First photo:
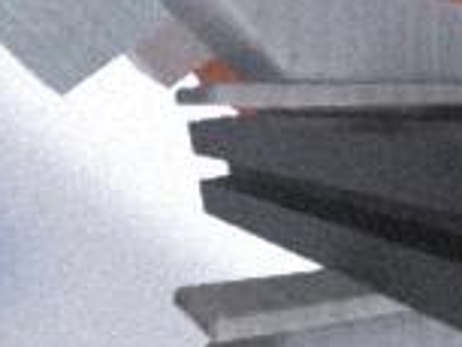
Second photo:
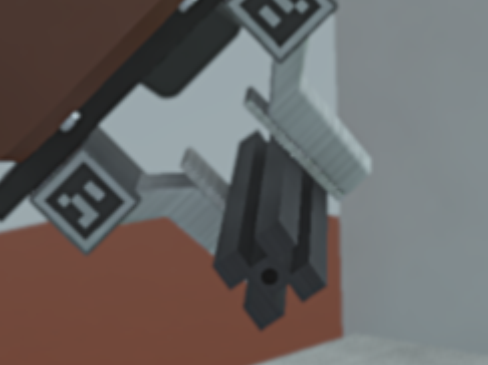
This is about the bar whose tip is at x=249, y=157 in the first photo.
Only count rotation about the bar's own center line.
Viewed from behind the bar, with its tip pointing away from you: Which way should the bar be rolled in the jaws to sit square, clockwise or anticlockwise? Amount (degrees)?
clockwise, 9°
